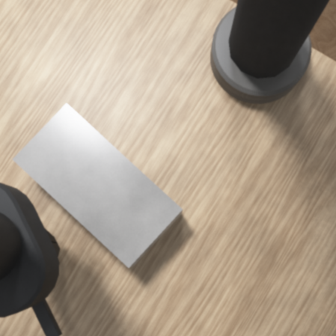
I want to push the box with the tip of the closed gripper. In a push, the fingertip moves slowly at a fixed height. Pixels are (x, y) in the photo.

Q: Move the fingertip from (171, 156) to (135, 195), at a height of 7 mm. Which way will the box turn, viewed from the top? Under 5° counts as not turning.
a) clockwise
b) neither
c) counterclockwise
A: a
